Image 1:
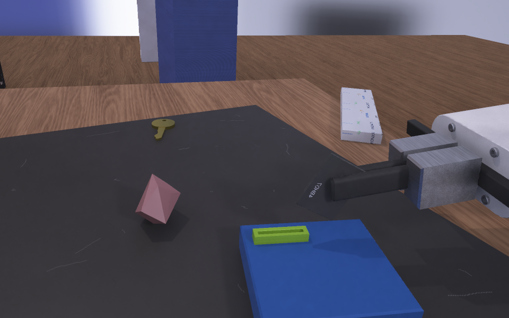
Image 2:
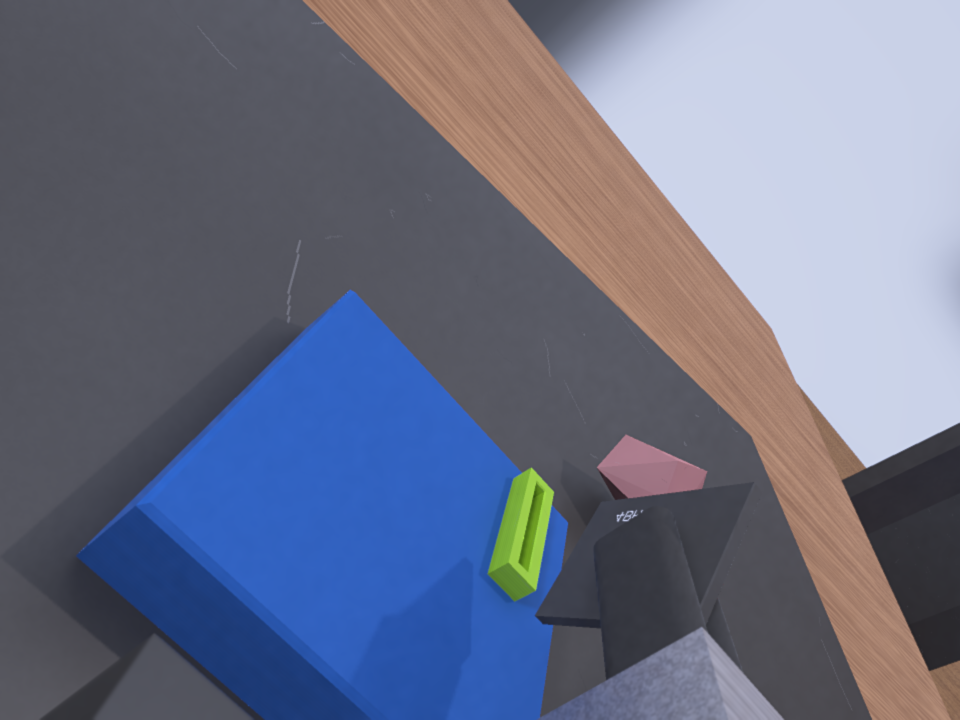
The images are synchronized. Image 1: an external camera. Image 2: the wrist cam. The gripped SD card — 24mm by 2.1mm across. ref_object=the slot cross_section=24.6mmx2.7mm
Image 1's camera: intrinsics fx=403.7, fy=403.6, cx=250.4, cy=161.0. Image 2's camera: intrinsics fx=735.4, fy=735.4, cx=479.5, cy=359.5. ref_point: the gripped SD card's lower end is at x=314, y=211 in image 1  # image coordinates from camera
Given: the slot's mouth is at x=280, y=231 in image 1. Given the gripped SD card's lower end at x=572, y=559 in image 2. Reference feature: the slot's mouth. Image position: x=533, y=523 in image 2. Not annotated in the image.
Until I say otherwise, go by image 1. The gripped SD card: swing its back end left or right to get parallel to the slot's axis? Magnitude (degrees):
left, 27°
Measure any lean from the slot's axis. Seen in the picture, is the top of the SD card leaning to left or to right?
right
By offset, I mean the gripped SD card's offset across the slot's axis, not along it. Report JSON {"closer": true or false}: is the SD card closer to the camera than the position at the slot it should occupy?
{"closer": false}
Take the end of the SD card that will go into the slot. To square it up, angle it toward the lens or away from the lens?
Away from the lens
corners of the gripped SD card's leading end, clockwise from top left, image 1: x=295, y=201, x=330, y=218, x=332, y=220, x=296, y=204
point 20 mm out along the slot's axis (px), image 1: x=283, y=199
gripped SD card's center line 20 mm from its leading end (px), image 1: x=335, y=181
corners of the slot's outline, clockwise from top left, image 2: x=537, y=481, x=545, y=491, x=529, y=572, x=519, y=562
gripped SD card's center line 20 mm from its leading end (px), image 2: x=662, y=556
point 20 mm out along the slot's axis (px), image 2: x=617, y=476
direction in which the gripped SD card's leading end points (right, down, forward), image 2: [-0.55, 0.24, 0.80]
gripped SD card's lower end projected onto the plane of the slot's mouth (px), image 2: x=521, y=587
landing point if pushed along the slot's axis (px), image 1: x=311, y=229
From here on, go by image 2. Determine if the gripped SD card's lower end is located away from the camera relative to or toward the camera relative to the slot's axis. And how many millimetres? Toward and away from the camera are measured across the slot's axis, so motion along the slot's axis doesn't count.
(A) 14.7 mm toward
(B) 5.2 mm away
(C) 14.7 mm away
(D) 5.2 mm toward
A
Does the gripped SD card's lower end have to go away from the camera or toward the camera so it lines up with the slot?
away
